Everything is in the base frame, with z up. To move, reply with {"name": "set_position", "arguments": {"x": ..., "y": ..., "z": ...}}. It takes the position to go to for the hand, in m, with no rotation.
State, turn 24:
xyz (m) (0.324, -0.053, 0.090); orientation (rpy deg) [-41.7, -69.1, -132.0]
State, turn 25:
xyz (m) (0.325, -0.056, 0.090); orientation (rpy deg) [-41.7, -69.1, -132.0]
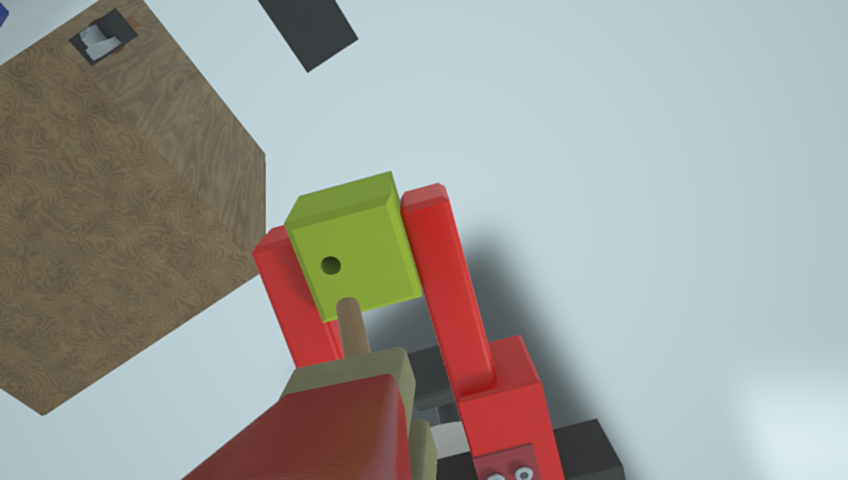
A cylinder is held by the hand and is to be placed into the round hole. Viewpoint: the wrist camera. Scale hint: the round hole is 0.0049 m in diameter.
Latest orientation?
[-41.7, -69.1, -132.0]
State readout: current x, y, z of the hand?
(0.325, -0.056, 0.090)
